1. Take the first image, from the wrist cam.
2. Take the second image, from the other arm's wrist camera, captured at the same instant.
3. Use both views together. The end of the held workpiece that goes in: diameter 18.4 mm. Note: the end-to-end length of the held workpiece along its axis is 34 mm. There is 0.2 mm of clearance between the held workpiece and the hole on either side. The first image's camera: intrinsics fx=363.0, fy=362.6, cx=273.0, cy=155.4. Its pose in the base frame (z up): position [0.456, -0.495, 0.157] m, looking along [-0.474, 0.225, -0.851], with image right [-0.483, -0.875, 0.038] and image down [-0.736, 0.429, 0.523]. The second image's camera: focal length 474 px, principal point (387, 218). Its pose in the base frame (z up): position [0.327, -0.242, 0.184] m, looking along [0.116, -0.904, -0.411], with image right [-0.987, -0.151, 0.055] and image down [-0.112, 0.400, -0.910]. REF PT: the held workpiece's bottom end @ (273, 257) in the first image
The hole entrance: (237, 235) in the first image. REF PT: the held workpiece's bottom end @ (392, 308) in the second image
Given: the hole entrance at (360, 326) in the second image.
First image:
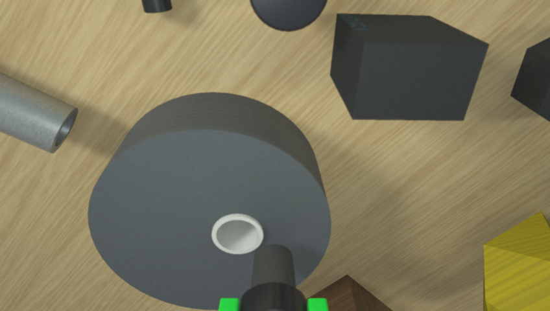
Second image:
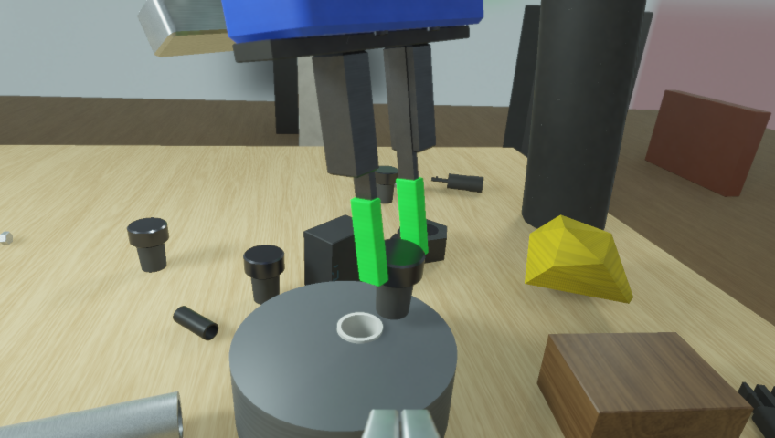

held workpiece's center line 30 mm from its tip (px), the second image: (397, 258)
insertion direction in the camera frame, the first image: [-0.04, -0.52, 0.85]
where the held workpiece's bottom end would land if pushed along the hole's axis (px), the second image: (391, 318)
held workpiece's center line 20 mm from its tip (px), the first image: (273, 297)
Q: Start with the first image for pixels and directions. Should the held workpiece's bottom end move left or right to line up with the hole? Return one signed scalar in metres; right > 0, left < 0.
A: -0.016
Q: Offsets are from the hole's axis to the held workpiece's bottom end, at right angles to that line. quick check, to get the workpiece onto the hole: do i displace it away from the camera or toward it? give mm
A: toward the camera, 7 mm
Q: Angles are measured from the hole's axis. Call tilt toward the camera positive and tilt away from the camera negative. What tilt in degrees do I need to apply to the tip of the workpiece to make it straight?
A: -3°
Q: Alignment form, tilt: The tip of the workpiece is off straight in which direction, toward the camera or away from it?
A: The tip is off straight by 3° toward the camera.
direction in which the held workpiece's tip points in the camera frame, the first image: [0.00, -0.57, 0.82]
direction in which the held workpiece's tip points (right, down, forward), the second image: [-0.08, 0.88, 0.47]
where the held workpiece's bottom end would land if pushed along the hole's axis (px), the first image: (272, 247)
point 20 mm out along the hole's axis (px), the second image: (361, 291)
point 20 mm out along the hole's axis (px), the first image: (235, 271)
